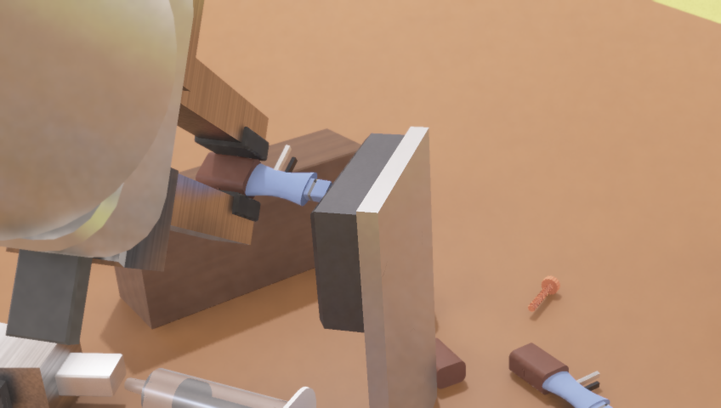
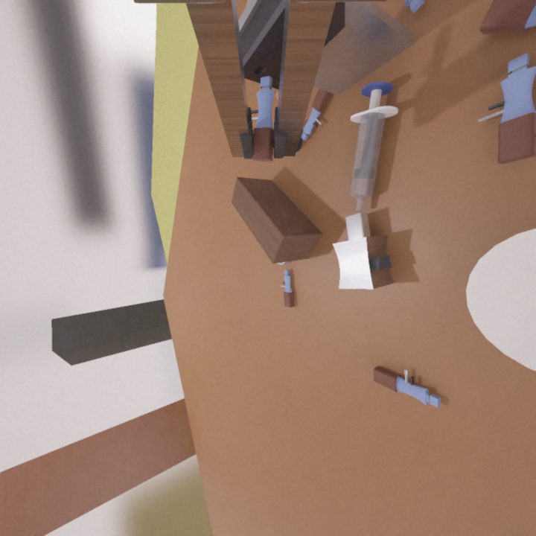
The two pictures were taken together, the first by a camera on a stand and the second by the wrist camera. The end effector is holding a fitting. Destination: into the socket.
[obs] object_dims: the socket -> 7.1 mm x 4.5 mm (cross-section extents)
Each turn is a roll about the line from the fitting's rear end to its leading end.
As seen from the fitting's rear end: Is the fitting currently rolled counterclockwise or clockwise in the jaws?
Counterclockwise
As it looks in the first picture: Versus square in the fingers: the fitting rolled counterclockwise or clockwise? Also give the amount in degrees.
Clockwise, 27°
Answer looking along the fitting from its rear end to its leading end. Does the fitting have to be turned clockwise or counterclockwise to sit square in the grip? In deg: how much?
Clockwise, 27°
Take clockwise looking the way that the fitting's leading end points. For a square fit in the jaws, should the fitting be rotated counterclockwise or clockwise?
Clockwise
